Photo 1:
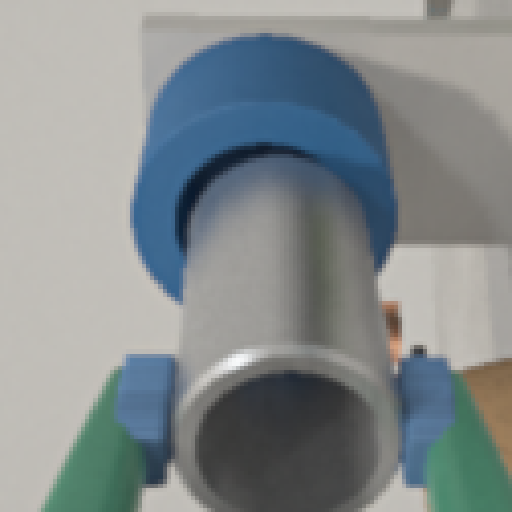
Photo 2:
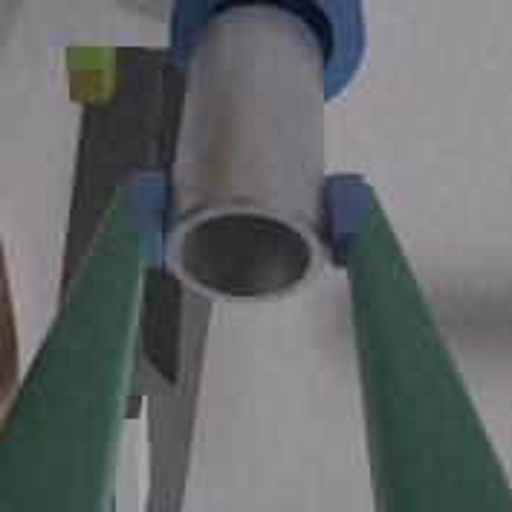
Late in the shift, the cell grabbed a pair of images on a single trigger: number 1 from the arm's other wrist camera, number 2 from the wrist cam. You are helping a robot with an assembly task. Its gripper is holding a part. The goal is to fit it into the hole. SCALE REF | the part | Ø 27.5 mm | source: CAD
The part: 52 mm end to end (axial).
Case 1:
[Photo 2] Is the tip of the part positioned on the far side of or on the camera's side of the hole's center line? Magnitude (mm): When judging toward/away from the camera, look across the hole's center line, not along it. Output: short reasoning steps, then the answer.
Photo 2: leading end at [257, 58], hole at [267, 43]
Photo 1: leading end at [278, 237], hole at [265, 224]
Let g be the gap along the axis, d the offset away from photo 2's camera, and s the offset to the right in photo 2
s ≈ -2.1 mm
In photo 2 it looks 3.3 mm out along the axis: 0.57 g + 0.82 d + 0.01 s = 3.3
In photo 1 it looks 2.1 mm out along the axis: 0.51 g - 0.86 d + 0.01 s = 2.1
Solving: g = 5.1 mm, d = 0.5 mm
Answer: Far side, 0.5 mm

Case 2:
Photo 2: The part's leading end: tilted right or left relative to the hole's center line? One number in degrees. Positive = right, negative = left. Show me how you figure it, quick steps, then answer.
Leading end at [257, 58]
50 mm back along its center line: [245, 249]
If it were straight, that would be at [251, 238]
The difference has a component of 5.9 px left
At about 6.1 px/mm, that's 5.9 / 6.1 = 1.0 mm
Its rear end leans asin(1.0 / 50) = 1° that way, so its leading end points right
Answer: 1

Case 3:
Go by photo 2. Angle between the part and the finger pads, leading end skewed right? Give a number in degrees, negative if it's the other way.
2

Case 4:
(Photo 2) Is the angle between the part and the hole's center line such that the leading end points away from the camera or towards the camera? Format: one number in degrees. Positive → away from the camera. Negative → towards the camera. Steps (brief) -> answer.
If it were straight, the part would be seen about 36° from end-on
It's seen about 39° from end-on
Its rear end leans 39 - 36 = 3° away from the camera, so its leading end points towards the camera
Answer: -3
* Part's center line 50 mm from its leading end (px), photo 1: [288, 439]
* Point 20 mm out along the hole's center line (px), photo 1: [264, 295]
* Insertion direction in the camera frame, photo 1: [-0.04, -0.50, 0.86]
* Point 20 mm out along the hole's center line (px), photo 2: [266, 101]
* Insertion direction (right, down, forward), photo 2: [0.00, -0.59, 0.81]
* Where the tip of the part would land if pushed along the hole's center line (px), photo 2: [257, 45]
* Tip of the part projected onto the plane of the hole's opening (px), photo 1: [278, 221]
